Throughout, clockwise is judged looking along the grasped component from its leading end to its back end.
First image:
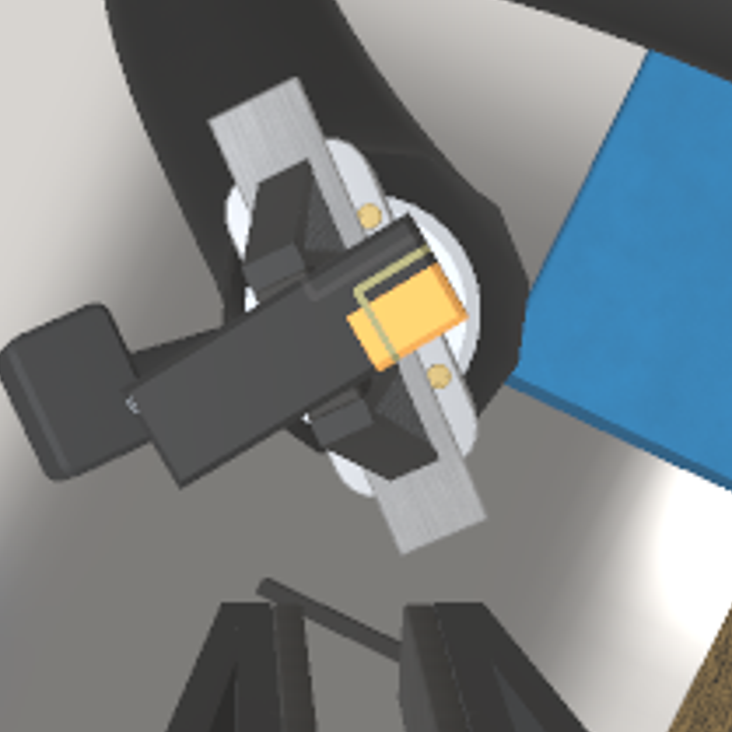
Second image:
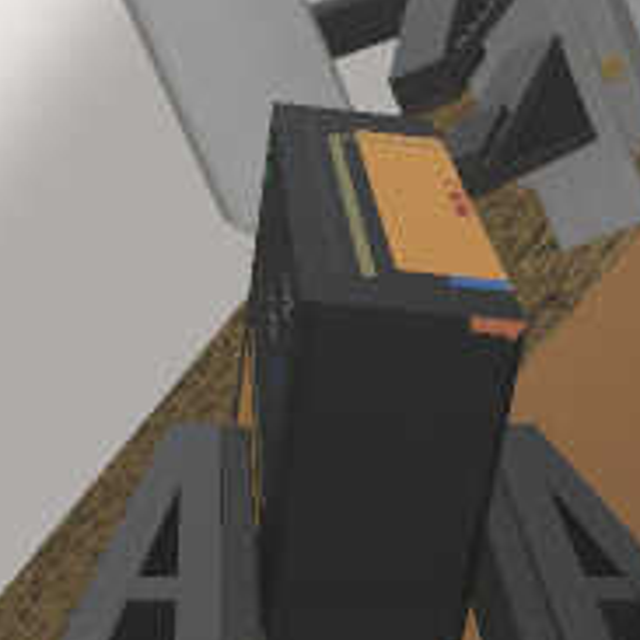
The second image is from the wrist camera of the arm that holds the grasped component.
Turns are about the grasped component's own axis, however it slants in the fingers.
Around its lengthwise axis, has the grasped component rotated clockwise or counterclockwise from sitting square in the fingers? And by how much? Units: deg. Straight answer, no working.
6.4° counterclockwise

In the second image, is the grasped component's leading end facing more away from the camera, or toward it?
away
